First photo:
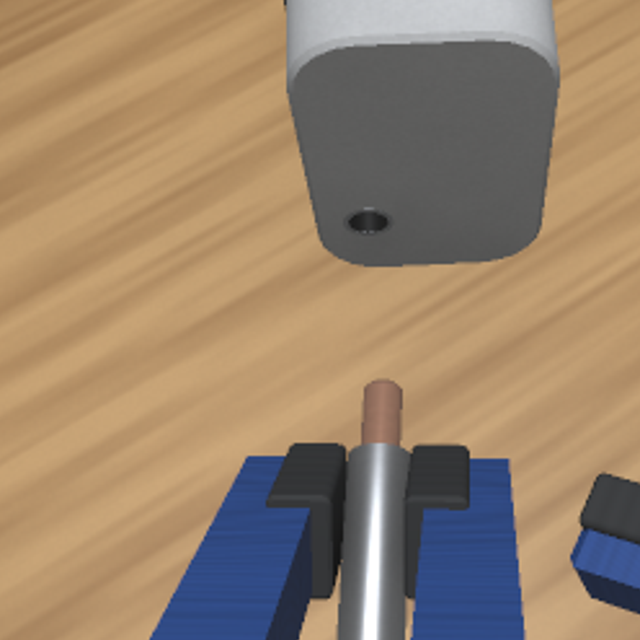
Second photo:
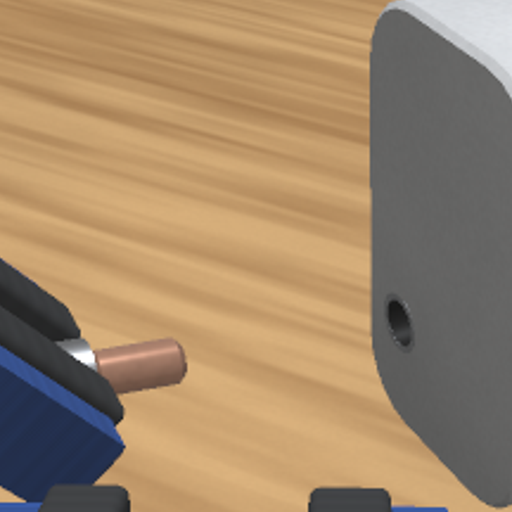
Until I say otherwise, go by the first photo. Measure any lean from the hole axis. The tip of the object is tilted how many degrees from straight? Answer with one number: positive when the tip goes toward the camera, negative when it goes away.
-5°
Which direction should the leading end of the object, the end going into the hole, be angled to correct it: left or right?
left
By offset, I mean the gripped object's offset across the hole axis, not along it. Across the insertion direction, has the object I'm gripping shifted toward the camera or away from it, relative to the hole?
It has shifted toward the camera.
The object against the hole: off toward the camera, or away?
toward the camera
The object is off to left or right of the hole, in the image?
Right
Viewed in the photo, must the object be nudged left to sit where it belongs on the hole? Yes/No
Yes
